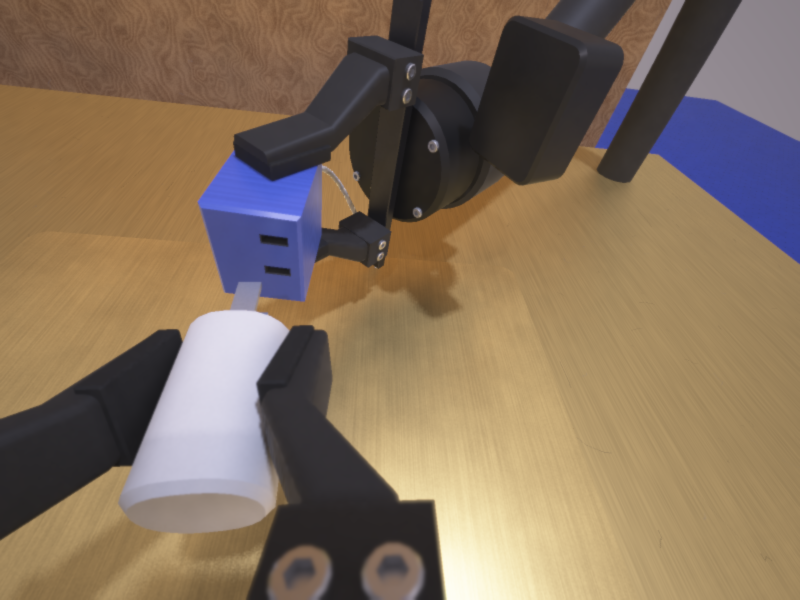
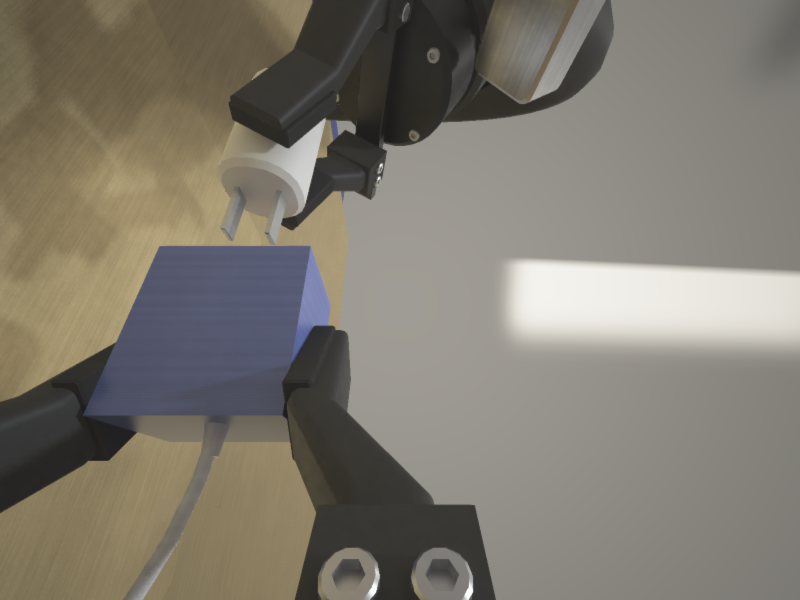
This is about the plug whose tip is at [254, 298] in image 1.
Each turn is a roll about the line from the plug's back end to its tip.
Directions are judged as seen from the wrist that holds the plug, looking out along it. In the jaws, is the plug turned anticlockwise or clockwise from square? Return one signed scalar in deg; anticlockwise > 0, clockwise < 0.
-7
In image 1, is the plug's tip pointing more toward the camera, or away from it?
away
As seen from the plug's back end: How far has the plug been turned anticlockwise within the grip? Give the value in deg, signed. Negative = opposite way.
-7
